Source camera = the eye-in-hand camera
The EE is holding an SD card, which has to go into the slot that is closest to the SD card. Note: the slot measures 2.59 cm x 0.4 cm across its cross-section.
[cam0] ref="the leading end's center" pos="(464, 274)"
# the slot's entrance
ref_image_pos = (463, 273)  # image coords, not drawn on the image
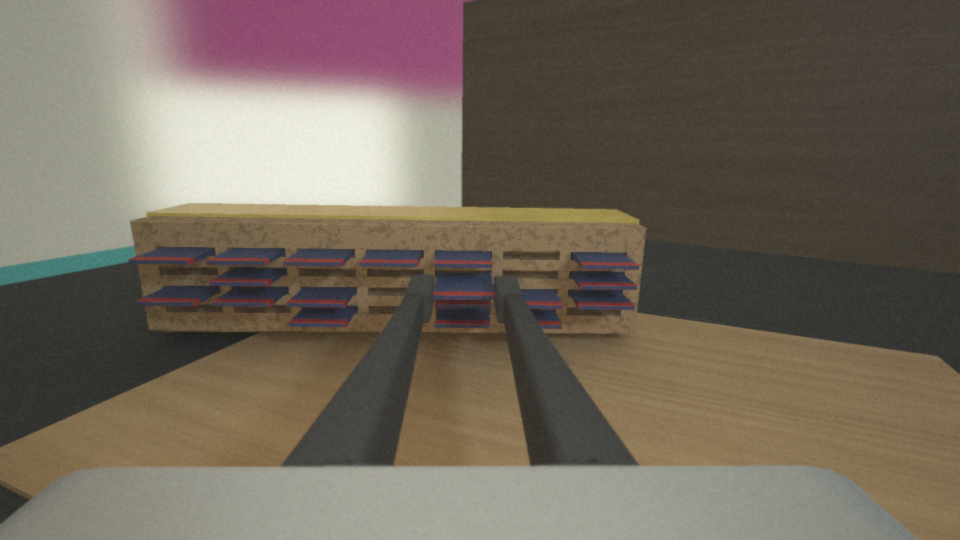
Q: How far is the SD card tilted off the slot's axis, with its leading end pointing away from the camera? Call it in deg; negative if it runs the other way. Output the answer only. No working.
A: -0.1
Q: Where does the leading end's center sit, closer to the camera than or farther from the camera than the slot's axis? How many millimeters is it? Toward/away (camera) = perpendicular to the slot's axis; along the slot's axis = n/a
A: 0.1 mm closer
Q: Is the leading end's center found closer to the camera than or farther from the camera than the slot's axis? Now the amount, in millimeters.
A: 0.1 mm closer
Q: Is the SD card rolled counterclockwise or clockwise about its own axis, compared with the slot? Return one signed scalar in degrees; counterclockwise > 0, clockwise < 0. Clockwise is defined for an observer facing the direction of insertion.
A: 0.0
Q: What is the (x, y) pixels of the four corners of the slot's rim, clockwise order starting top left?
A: (435, 269), (491, 269), (491, 278), (435, 277)
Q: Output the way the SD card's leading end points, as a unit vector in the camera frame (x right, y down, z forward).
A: [-0.03, -0.26, 0.96]
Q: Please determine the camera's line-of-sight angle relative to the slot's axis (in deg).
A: 15.7
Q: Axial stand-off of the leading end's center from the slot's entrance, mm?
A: 2.2 mm
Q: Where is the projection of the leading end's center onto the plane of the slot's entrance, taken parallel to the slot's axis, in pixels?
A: (464, 273)
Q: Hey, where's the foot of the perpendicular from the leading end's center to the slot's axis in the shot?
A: (463, 275)
